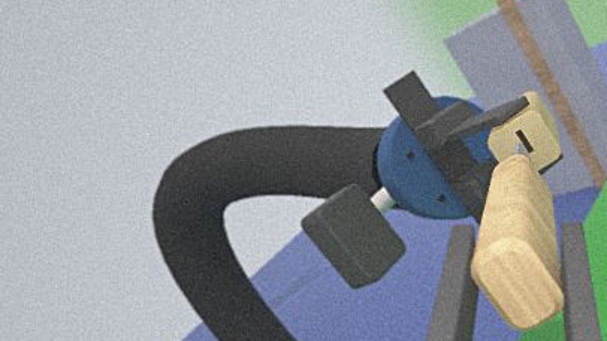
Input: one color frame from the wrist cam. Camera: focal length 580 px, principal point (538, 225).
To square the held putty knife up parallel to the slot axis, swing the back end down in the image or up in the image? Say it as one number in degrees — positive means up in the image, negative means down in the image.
0

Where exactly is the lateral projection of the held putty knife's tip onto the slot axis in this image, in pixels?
(524, 150)

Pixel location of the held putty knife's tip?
(524, 149)

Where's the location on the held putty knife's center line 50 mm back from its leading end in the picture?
(522, 181)

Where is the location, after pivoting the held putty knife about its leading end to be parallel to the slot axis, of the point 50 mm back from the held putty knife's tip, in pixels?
(522, 180)

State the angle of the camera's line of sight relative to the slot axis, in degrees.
12°

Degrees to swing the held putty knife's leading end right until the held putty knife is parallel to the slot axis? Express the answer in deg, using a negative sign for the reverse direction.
0

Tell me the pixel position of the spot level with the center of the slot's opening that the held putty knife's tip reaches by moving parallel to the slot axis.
(525, 139)

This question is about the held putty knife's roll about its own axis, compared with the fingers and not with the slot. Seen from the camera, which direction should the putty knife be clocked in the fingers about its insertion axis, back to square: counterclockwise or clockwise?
clockwise

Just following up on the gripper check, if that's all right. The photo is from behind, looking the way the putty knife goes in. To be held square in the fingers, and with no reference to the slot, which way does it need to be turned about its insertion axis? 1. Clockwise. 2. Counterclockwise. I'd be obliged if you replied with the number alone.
1

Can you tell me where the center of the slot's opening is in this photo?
(524, 141)

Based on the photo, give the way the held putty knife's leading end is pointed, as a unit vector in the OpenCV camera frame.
[-0.01, -0.35, 0.94]

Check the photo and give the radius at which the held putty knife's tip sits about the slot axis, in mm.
0.8 mm
